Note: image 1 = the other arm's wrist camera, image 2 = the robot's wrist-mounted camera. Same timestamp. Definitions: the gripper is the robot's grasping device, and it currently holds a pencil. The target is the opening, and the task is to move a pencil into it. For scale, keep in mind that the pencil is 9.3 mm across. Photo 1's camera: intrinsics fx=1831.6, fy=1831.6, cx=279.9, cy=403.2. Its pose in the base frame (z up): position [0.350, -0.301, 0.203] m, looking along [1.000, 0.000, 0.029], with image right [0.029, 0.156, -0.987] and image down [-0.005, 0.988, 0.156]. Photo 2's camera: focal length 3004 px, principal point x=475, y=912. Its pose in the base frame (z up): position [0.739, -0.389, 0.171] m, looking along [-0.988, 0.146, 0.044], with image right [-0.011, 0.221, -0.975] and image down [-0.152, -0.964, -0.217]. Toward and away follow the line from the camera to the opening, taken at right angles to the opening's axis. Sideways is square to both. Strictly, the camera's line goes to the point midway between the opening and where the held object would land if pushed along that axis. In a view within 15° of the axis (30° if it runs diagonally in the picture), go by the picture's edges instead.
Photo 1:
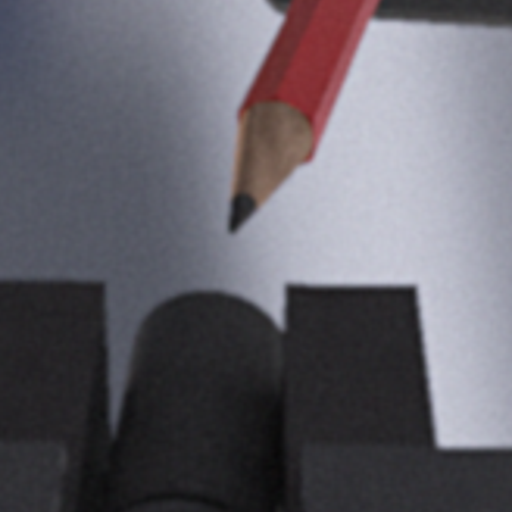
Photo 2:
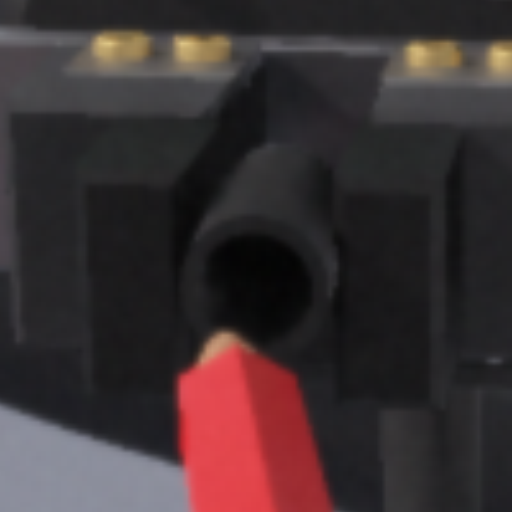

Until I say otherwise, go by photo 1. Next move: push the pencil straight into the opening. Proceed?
Not yet. Swing the pencil's rear end 9 deg left, pivoting on its leading end. Move the pencil 4 mm towards the camera. Then guide it straight in.
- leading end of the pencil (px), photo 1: x=232, y=230
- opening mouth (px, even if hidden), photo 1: x=210, y=357
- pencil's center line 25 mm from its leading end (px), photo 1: x=285, y=113
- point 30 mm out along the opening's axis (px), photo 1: x=235, y=179
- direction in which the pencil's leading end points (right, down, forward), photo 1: [-0.20, 0.56, -0.80]
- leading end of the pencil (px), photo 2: x=222, y=333
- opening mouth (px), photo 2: x=255, y=290
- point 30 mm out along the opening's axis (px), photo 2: x=219, y=391
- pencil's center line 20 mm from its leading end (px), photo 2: x=238, y=410
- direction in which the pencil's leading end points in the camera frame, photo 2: [-0.13, -0.44, 0.89]
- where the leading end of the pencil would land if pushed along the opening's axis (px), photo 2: x=254, y=248
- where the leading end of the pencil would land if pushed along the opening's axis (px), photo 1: x=210, y=393
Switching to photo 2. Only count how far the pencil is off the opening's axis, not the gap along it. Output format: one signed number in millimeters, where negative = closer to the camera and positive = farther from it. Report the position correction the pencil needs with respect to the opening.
3
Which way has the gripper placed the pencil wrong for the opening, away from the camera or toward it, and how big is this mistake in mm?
Toward the camera, 3 mm.
